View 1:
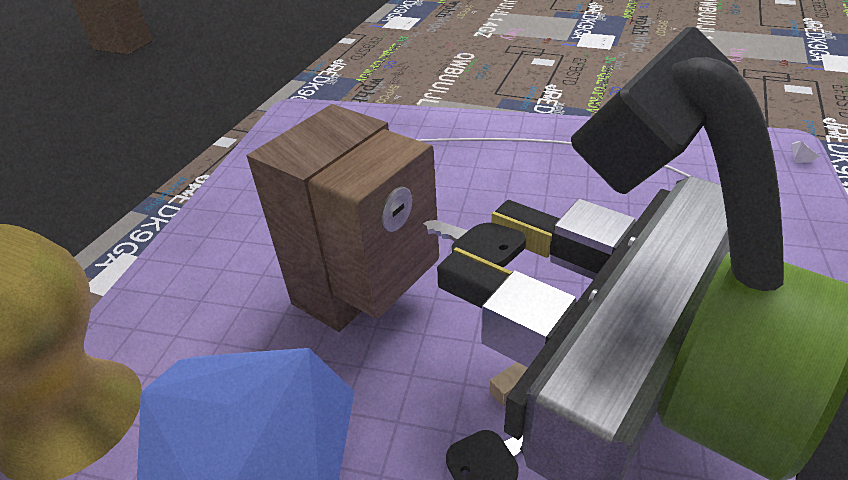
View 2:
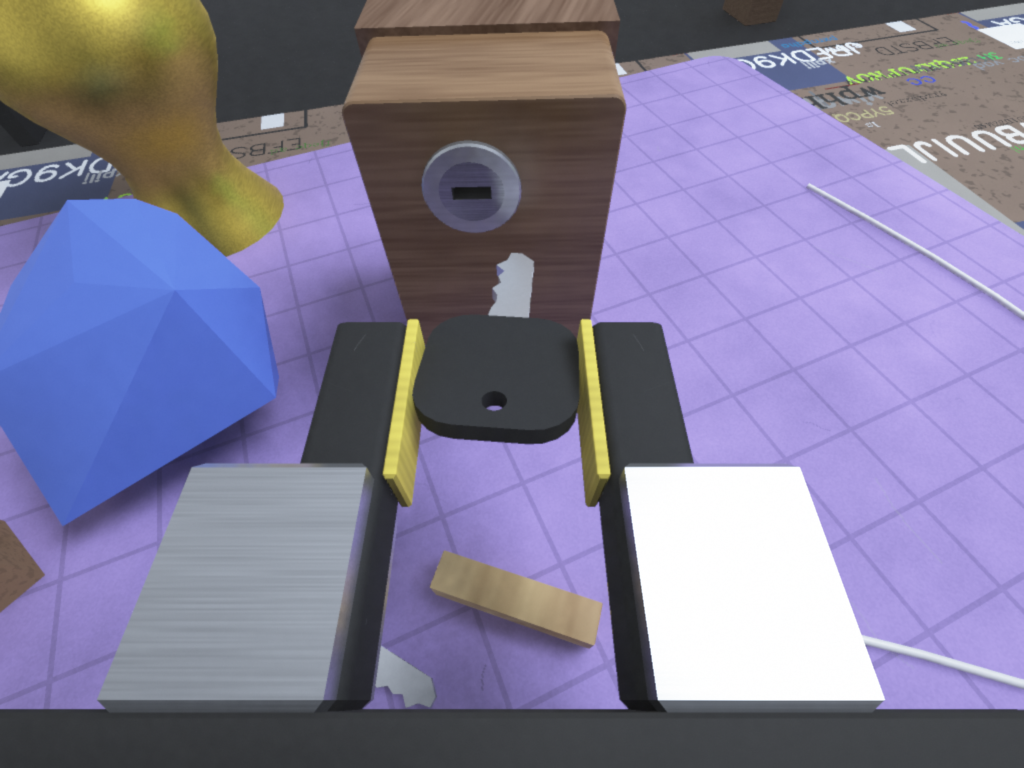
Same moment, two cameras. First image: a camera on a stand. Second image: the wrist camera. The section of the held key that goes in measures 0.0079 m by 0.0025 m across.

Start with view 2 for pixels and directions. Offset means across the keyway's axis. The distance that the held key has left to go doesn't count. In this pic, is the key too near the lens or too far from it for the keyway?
Too far
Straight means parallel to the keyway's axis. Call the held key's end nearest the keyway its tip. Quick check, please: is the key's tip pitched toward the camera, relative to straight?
No
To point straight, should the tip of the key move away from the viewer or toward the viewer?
toward
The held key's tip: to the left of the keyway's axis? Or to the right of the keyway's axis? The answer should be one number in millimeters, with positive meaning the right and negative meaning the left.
+10.2
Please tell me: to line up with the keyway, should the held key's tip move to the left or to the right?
Left
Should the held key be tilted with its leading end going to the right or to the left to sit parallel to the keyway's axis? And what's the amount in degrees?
5° left
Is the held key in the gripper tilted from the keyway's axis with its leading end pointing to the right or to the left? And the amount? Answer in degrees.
5° right
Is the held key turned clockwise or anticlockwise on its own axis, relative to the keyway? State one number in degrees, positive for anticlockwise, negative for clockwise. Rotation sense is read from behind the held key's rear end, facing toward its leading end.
-1
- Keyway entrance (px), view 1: (398, 210)
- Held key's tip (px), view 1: (425, 224)
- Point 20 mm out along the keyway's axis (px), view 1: (435, 225)
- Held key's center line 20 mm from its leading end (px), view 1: (458, 235)
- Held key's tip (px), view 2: (516, 258)
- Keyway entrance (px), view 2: (471, 193)
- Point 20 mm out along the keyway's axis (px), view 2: (466, 257)
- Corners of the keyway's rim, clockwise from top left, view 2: (451, 187), (491, 186), (491, 198), (452, 199)
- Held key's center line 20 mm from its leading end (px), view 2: (508, 313)
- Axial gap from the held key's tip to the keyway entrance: 7.2 mm
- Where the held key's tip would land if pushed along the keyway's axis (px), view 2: (516, 237)
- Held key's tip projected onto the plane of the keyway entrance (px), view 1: (412, 219)
